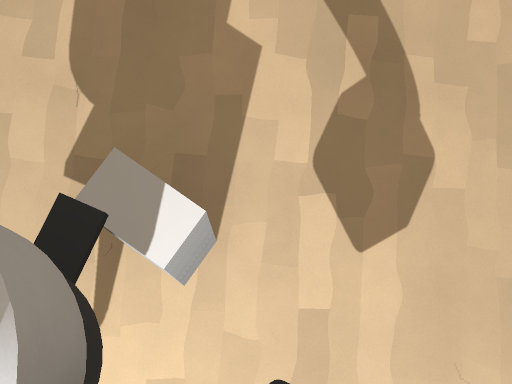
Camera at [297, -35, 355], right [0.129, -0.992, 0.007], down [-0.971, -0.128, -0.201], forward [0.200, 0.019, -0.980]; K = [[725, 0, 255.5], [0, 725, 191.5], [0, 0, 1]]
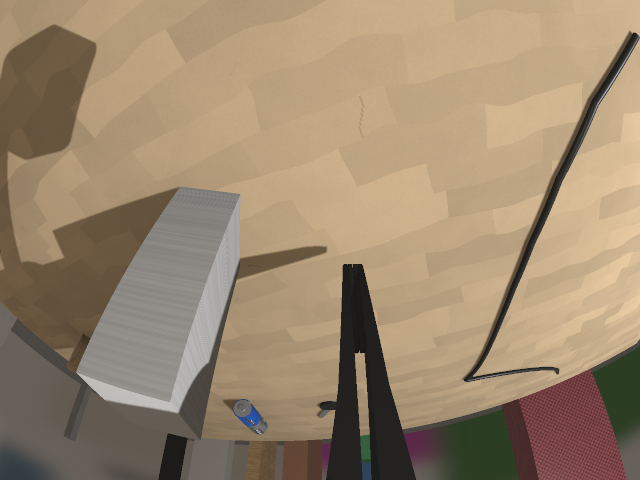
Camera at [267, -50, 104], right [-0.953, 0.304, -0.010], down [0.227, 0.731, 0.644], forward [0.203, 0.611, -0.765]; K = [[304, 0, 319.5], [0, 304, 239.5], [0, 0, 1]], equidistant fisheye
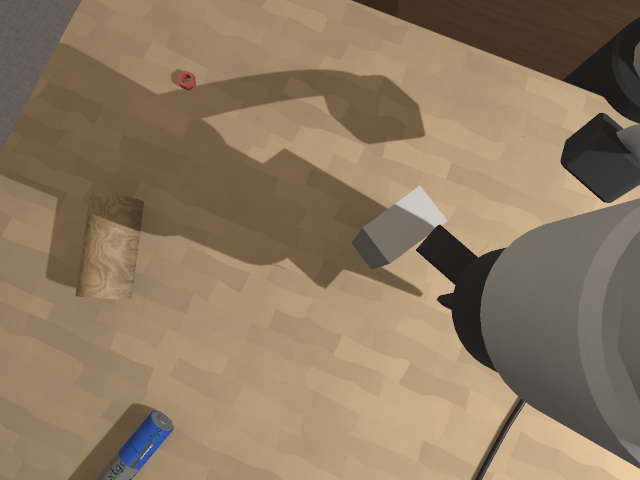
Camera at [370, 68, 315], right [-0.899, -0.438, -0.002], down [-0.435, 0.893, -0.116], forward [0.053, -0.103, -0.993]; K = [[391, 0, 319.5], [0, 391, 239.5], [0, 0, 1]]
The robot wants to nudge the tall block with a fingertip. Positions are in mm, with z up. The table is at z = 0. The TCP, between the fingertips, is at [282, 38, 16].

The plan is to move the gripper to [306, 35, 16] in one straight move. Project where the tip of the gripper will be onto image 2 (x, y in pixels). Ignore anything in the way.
[297, 273]

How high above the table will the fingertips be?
16 mm

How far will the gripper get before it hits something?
All the way

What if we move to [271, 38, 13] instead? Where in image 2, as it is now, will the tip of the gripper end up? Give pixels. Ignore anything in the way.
[378, 256]

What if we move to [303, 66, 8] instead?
[324, 301]

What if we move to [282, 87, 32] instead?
[378, 355]

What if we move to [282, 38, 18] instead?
[352, 270]

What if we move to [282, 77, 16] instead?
[370, 318]

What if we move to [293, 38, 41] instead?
[327, 322]
